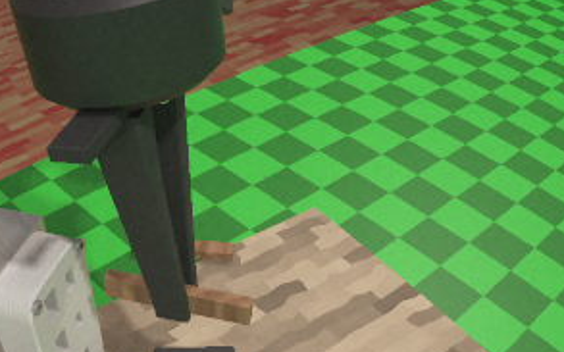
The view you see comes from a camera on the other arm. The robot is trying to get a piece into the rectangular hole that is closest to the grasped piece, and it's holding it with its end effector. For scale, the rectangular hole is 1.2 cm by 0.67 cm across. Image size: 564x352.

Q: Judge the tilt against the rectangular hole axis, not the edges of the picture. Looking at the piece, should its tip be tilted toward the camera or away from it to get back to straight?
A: away
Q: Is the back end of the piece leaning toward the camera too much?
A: No
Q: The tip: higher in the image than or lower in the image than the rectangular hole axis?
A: Higher
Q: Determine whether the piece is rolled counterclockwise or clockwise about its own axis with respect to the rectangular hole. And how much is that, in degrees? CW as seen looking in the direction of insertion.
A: Unclear from this view: somewhere between 19° clockwise and 17° counterclockwise. I'd look again from closer, or from another side.
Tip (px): [107, 282]
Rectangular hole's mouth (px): [70, 280]
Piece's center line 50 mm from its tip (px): [212, 303]
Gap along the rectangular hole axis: 18 mm
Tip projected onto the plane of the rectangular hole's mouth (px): [73, 274]
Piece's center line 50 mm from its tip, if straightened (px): [210, 306]
